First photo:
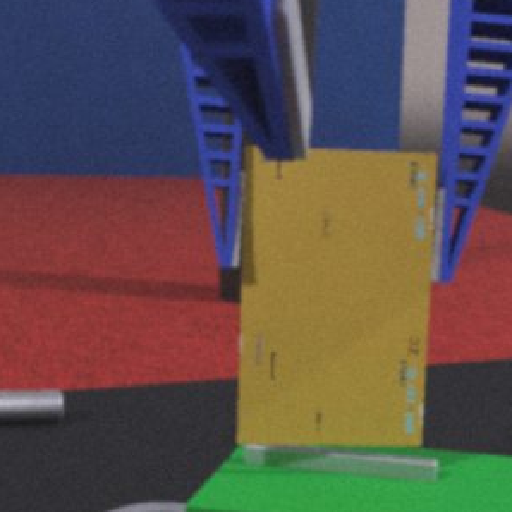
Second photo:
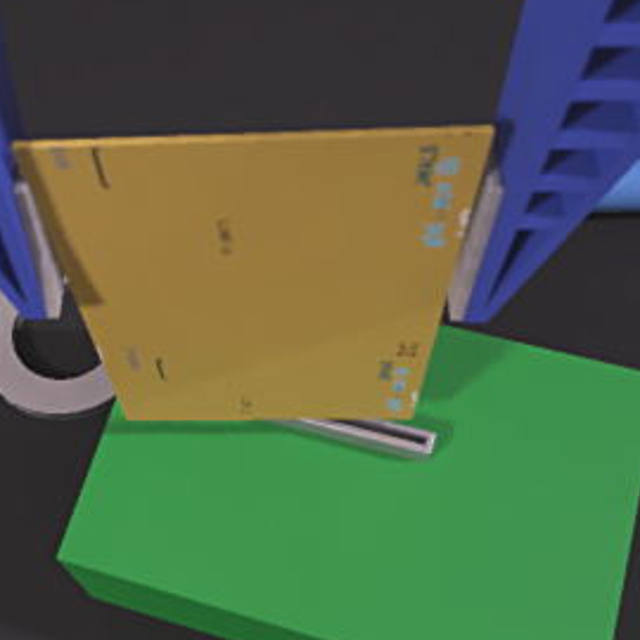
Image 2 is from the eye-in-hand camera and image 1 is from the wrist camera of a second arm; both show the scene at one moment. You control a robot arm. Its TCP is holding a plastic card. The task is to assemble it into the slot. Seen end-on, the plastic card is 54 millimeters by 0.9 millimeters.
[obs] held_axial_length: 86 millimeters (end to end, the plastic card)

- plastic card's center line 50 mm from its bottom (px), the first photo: x=336, y=277
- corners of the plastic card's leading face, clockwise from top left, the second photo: x=134, y=416, x=403, y=414, x=404, y=419, x=134, y=420
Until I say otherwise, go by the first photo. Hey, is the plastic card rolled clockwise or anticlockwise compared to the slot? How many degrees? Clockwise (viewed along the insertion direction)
anticlockwise, 16.1°
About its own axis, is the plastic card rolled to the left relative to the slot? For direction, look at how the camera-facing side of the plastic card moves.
no
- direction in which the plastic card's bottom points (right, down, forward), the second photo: [0.10, 0.36, 0.93]
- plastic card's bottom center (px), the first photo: x=329, y=445
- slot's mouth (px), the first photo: x=340, y=452
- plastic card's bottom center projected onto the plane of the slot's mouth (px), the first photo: x=329, y=456
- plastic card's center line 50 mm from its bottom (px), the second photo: x=257, y=291
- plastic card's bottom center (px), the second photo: x=267, y=417
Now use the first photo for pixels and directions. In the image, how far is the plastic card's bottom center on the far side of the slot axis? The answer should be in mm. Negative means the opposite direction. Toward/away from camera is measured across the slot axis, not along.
-4.4
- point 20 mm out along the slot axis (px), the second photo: x=285, y=361
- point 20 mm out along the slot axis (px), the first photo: x=342, y=387
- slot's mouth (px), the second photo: x=286, y=404
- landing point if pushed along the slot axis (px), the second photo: x=267, y=424
